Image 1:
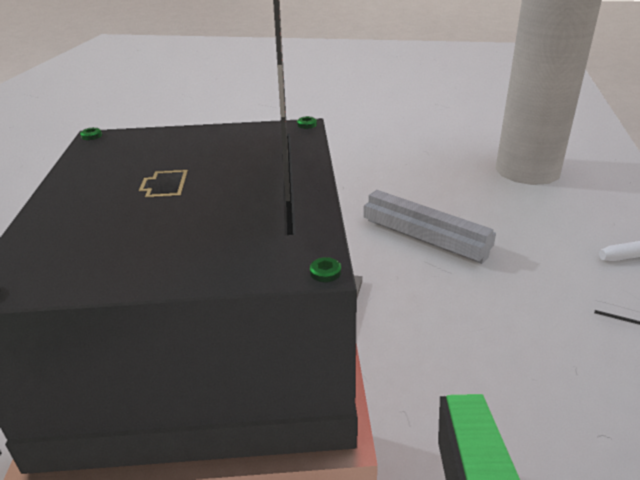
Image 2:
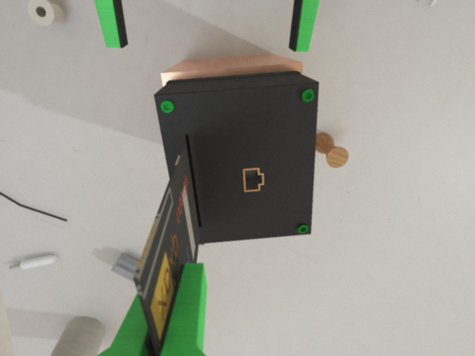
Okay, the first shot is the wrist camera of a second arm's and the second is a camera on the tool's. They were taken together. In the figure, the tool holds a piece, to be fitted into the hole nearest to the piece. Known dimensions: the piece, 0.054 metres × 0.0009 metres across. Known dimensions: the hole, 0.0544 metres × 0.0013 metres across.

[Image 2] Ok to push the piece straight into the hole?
Yes. It's lined up and straight, so guide it straight in.
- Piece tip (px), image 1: (285, 148)
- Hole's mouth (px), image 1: (287, 176)
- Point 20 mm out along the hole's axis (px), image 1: (282, 100)
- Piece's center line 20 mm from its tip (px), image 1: (281, 67)
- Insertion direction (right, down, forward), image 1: [0.03, 0.83, 0.56]
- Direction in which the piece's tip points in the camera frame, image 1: [0.02, 0.83, 0.56]
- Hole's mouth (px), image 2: (193, 184)
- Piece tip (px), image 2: (192, 191)
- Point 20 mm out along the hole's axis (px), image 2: (190, 204)
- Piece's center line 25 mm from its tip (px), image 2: (187, 219)
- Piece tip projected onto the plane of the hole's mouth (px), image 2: (193, 184)
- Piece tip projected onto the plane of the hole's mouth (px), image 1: (287, 176)
